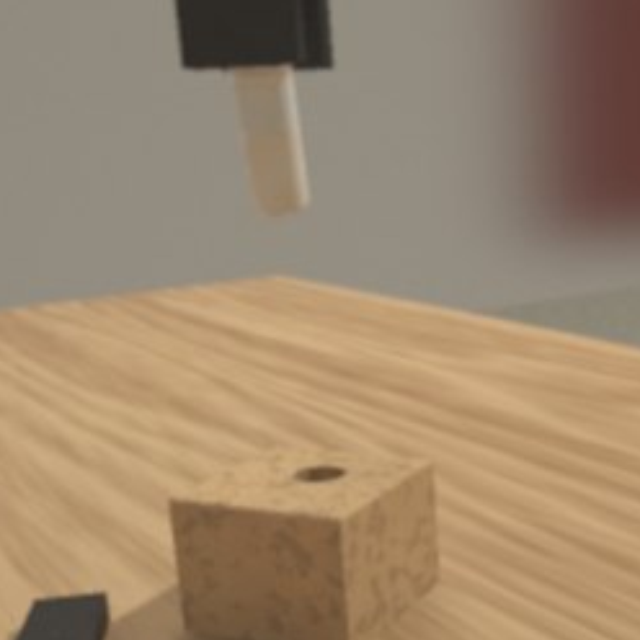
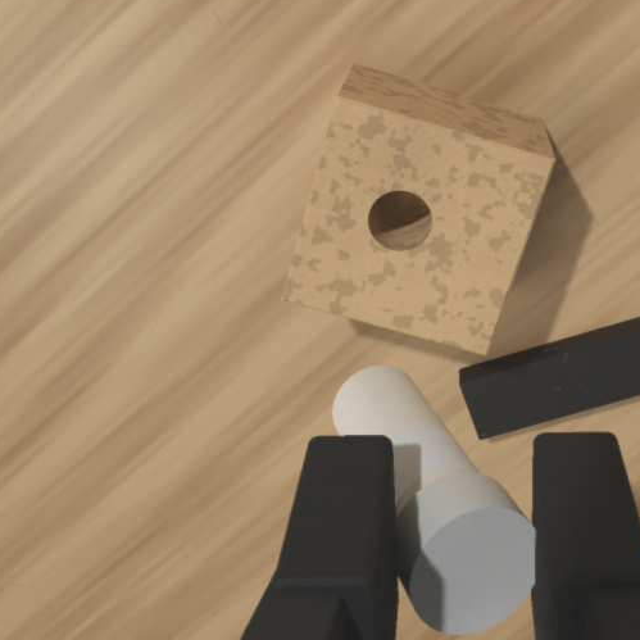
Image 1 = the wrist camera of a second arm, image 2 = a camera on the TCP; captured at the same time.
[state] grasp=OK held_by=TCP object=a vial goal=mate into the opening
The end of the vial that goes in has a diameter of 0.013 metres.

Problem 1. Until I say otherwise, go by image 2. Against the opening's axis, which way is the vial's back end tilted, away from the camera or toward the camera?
toward

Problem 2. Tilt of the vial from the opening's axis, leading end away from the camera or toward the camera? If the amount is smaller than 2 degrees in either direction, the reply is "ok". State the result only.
away

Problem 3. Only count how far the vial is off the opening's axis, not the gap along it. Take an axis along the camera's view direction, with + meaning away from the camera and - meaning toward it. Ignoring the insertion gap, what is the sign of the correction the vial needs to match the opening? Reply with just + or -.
-

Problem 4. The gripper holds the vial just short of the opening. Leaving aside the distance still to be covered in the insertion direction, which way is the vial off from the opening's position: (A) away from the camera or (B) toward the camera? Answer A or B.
A

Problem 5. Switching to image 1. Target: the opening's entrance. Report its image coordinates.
(318, 474)

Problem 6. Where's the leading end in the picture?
(281, 205)

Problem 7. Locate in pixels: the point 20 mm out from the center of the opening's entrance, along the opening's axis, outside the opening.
(312, 396)

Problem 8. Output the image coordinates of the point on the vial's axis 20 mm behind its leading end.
(268, 123)

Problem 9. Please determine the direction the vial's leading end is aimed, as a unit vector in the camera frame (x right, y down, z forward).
[0.04, 0.80, 0.60]

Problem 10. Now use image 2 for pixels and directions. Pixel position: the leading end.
(373, 403)

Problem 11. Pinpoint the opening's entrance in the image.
(400, 221)

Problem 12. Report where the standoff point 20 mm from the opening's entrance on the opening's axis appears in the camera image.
(394, 258)

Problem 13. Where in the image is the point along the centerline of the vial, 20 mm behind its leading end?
(417, 474)

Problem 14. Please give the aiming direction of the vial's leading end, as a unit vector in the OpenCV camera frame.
[-0.36, -0.23, 0.90]

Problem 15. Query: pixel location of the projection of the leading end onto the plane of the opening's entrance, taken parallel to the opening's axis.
(399, 237)

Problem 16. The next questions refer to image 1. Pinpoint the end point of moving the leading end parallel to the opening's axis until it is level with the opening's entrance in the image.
(305, 473)

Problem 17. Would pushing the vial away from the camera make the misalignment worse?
Yes

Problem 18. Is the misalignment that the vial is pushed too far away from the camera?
Yes
